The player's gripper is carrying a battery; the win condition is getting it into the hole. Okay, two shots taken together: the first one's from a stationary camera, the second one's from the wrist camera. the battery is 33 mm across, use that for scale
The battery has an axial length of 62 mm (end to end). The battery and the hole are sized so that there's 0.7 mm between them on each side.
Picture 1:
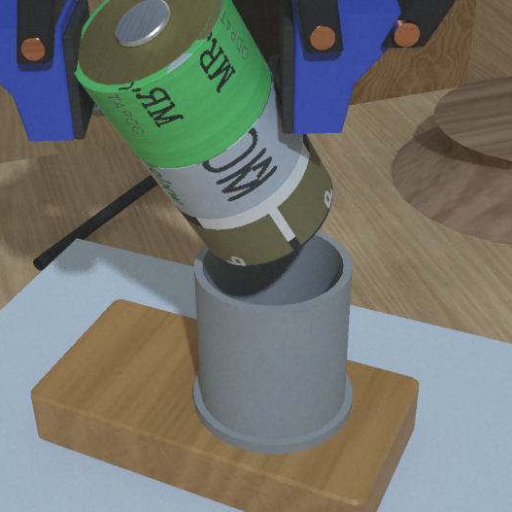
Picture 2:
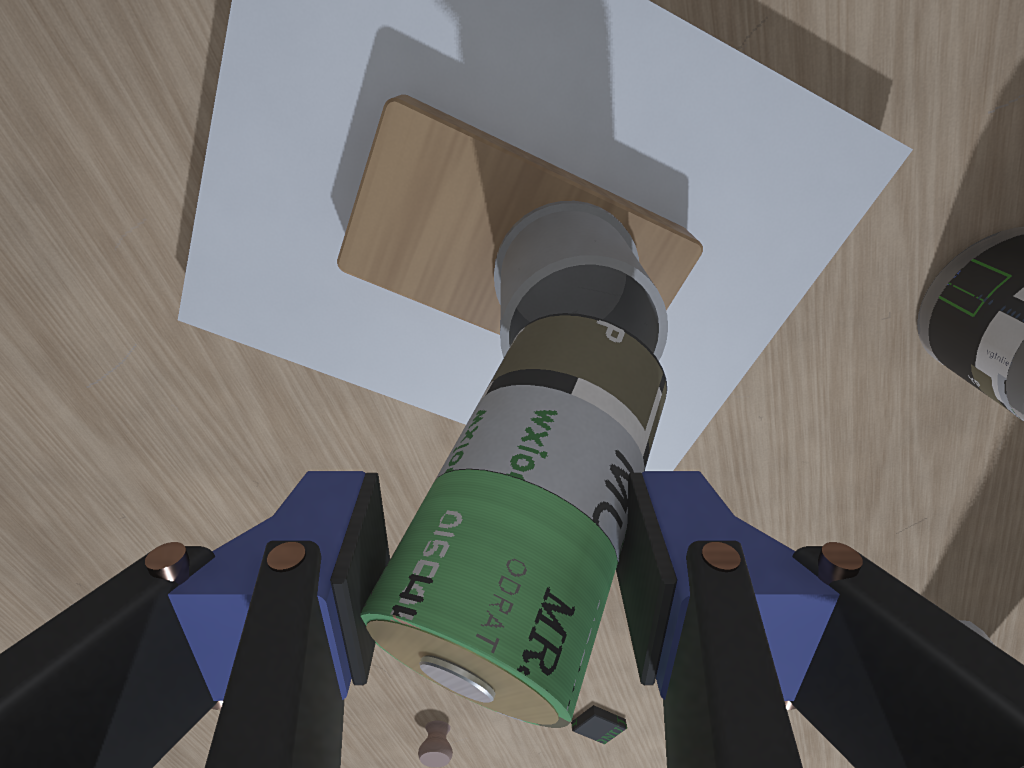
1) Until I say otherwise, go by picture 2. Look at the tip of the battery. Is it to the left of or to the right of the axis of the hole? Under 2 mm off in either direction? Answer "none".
none
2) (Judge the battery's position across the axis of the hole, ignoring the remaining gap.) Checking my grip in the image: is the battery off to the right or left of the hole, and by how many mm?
Left, 1.6 mm
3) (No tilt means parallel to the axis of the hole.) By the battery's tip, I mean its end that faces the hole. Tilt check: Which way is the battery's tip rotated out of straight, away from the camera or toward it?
The tip is rotated 12° toward the camera.
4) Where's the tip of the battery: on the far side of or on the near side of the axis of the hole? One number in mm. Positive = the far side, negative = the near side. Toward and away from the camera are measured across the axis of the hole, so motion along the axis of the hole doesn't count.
0.4
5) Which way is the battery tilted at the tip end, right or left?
Right
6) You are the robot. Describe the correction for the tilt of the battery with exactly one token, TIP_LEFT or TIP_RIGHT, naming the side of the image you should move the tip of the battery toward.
TIP_LEFT
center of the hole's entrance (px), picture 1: (272, 264)
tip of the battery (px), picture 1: (266, 208)
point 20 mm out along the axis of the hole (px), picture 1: (272, 193)
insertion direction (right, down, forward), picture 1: [0.08, 0.82, 0.57]
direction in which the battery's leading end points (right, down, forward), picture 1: [0.47, 0.53, 0.71]
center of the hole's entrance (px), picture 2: (583, 337)
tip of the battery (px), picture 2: (586, 374)
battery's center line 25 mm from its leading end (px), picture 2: (545, 471)
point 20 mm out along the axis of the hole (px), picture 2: (595, 379)
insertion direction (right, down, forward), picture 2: [0.00, -0.50, 0.87]
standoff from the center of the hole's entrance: 16.3 mm
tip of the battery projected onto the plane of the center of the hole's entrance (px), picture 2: (577, 340)
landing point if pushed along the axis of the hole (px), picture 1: (266, 266)
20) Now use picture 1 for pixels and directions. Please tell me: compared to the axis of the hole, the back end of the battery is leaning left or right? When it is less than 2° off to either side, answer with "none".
left
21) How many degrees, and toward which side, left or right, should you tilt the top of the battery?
22 degrees, right
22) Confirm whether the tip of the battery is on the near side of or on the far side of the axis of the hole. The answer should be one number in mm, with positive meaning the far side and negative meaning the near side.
-0.9
